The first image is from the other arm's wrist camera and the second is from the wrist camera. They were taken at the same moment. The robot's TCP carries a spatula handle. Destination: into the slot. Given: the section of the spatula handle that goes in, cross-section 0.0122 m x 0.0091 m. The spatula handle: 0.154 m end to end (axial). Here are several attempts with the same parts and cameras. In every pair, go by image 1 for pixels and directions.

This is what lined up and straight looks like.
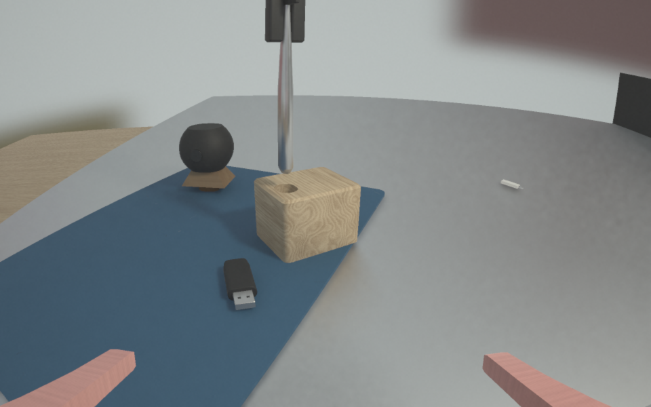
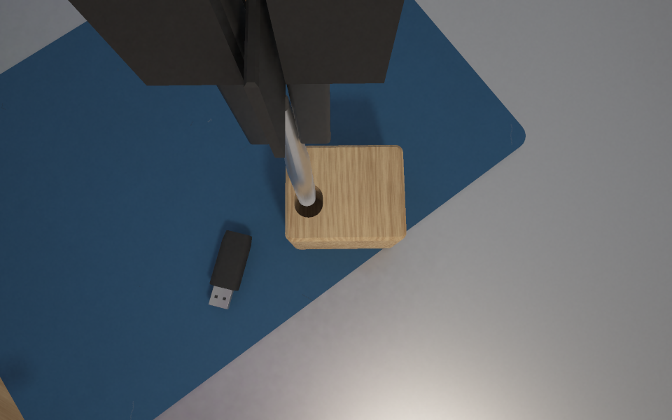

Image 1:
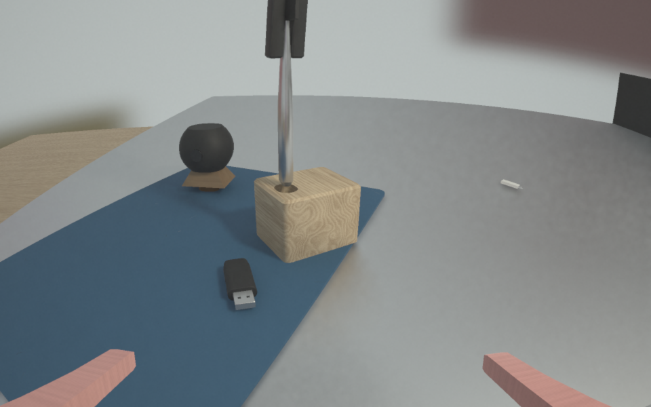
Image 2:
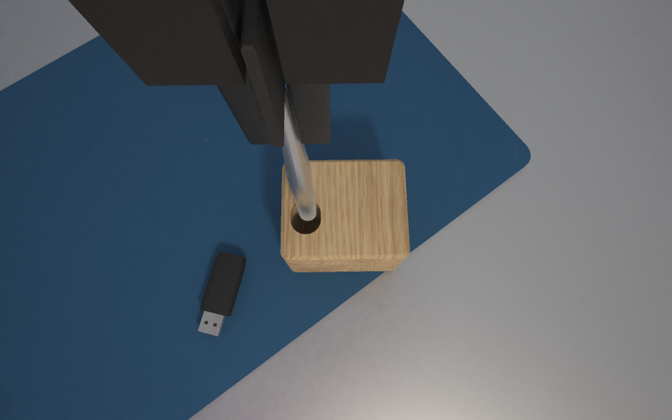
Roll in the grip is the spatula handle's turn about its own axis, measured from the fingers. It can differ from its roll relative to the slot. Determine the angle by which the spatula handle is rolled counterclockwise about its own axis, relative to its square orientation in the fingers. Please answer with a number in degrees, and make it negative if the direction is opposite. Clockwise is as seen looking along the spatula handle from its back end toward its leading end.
0
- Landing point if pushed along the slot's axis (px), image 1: (286, 186)
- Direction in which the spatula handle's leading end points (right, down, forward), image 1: [-0.02, 0.92, 0.39]

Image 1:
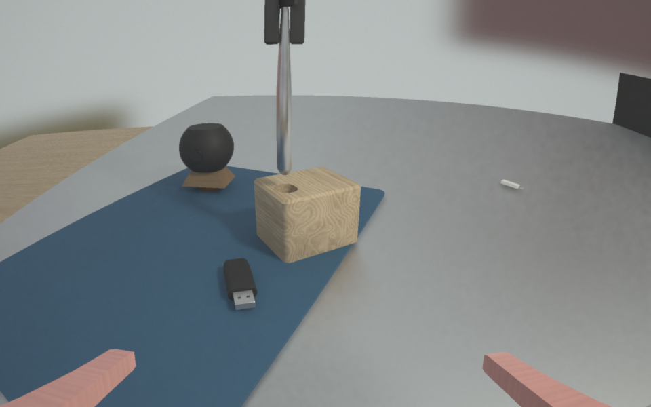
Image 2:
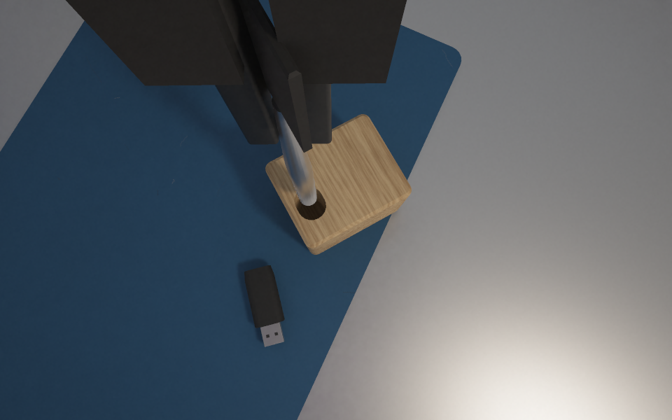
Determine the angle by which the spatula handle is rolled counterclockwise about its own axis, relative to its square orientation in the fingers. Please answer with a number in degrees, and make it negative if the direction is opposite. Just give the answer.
28
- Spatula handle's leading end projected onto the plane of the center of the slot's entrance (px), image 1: (284, 187)
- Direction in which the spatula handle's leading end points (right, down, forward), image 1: [-0.02, 0.92, 0.39]

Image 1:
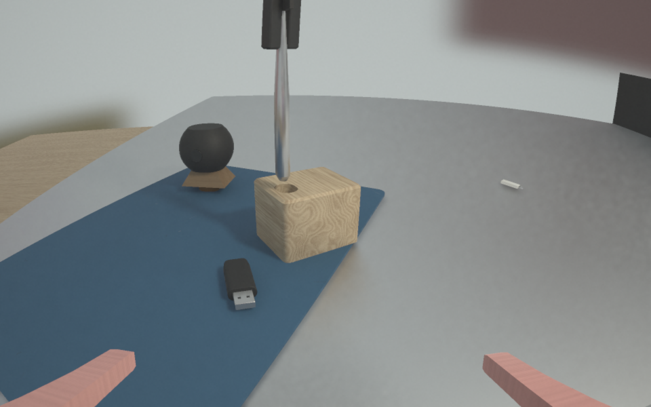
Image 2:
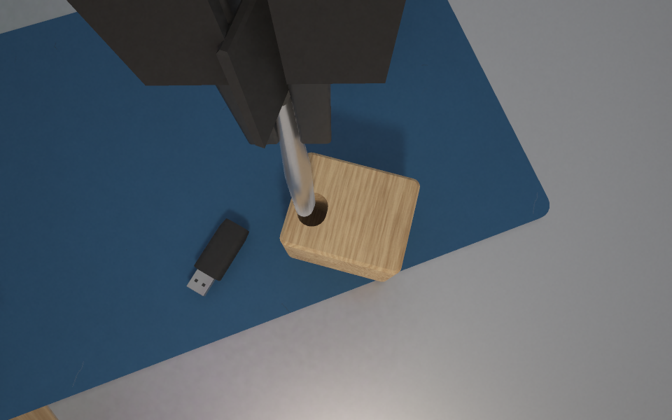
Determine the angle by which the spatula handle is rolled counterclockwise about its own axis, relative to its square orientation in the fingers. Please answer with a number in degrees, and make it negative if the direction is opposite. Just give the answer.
-20
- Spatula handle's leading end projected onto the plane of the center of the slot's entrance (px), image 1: (283, 189)
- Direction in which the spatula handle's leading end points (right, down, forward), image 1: [-0.02, 0.92, 0.40]
